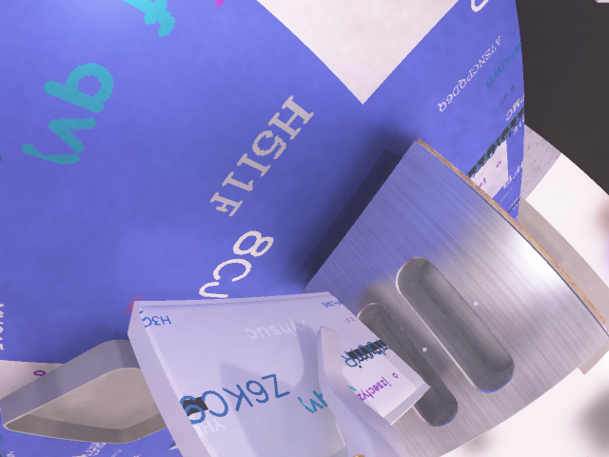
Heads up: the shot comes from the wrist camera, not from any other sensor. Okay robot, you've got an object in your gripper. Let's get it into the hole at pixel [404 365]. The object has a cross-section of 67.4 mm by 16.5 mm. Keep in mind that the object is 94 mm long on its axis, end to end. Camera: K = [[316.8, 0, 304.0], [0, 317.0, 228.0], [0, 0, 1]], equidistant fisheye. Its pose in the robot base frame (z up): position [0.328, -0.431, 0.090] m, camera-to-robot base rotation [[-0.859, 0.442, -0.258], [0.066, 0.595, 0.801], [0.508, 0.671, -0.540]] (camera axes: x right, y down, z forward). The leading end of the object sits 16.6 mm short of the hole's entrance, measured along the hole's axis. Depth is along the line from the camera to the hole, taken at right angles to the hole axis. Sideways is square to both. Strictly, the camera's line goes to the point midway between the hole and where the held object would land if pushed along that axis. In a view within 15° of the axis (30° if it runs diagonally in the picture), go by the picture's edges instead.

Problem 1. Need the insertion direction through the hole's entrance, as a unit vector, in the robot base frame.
[-0.77, 0.64, 0.00]
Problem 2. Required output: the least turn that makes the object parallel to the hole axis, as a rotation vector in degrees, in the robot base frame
[0, 0, 5]
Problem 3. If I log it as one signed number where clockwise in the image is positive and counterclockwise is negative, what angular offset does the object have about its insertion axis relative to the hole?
-11°
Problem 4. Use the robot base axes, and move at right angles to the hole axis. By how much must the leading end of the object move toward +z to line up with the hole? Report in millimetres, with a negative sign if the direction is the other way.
16.6
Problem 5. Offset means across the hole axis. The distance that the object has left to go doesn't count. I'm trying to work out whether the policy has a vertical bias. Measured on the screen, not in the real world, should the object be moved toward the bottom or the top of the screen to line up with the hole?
Bottom
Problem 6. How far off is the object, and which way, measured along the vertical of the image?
16.4 mm toward the top
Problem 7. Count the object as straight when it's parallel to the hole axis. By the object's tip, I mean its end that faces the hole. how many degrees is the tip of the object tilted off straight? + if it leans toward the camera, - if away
-5°
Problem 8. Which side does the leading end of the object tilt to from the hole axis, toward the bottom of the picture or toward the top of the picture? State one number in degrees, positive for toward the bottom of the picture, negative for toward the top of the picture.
1
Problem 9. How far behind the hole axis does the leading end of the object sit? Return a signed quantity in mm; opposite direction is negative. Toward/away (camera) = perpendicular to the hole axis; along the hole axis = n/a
2.4
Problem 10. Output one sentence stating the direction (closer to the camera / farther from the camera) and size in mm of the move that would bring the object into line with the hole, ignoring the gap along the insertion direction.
Move it 2.4 mm closer to the camera.
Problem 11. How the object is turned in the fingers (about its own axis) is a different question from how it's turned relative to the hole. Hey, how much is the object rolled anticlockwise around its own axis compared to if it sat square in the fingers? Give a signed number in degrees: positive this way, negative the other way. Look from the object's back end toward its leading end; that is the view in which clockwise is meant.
11
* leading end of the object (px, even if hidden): (366, 347)
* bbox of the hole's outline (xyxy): [358, 304, 455, 424]
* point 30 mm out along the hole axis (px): (371, 387)
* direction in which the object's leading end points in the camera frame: [0.66, 0.10, 0.75]
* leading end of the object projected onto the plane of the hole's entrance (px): (385, 339)
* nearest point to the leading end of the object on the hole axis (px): (387, 376)
